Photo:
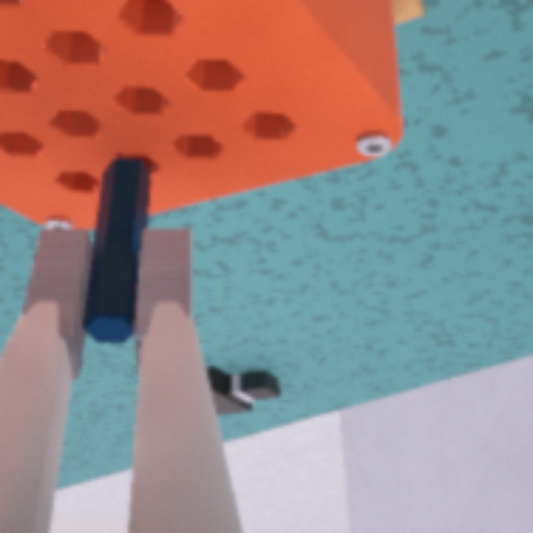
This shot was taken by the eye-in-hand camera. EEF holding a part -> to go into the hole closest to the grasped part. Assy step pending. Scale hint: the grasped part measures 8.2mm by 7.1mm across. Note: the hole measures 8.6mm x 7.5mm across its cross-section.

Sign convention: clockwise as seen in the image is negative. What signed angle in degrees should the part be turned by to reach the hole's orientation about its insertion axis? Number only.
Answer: 11

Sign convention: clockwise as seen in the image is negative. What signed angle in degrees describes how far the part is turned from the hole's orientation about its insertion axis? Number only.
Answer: -11

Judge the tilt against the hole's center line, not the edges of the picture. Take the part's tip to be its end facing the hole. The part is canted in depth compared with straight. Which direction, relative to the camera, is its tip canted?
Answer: Away from the camera

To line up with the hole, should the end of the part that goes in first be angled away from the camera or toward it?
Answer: toward

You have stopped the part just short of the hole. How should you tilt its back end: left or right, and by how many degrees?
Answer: Left, 2°

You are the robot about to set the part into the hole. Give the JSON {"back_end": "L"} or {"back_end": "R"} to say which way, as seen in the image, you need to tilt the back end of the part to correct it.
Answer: {"back_end": "L"}

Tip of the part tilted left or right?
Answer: Left

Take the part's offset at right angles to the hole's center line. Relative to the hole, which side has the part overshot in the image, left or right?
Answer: Left

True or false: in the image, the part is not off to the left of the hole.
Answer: False

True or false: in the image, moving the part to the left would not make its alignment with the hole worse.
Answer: False
